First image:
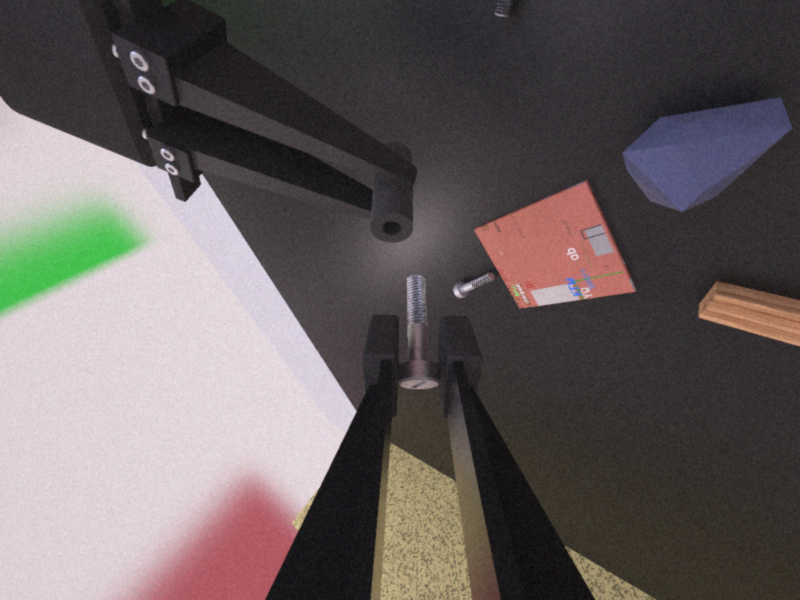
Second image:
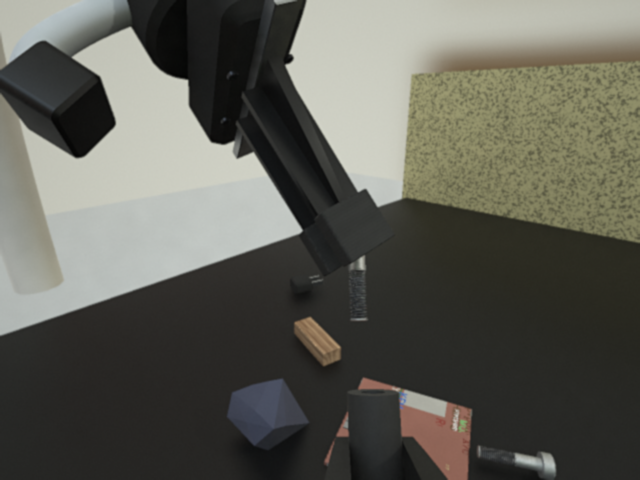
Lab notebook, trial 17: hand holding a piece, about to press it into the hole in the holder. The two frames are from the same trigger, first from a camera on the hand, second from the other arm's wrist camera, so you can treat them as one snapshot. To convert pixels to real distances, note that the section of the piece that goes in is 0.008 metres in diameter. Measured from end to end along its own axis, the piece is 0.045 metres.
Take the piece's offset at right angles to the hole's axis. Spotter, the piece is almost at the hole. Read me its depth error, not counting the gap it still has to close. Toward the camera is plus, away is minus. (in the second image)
-10.1 mm
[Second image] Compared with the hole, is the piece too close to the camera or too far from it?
Too far
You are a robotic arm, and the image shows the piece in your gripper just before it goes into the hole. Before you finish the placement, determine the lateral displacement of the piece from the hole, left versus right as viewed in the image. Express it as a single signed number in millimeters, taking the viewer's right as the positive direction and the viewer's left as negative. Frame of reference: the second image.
-4.8 mm
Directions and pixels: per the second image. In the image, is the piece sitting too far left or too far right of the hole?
Left
